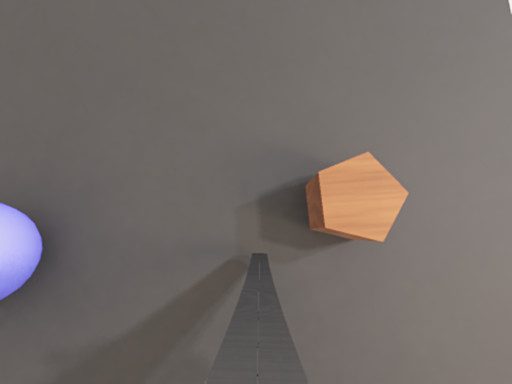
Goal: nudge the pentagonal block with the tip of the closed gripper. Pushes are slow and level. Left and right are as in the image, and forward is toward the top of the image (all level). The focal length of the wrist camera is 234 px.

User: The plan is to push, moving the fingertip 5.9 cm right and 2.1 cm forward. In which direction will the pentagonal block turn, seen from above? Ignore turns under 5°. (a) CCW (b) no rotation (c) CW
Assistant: a

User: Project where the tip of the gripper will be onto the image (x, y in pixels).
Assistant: [343, 226]

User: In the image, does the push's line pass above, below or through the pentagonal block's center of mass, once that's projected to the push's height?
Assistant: Below it

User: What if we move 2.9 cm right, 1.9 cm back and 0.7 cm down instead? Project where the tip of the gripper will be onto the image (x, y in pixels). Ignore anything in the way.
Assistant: [299, 283]
